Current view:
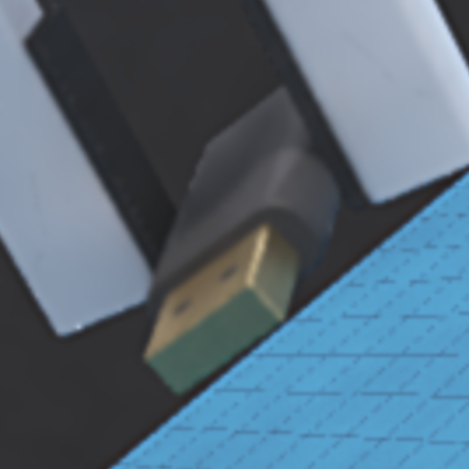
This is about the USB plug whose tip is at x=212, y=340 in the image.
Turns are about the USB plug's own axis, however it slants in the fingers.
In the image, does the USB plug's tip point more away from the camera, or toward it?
toward
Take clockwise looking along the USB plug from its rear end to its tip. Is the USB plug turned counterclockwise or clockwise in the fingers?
clockwise
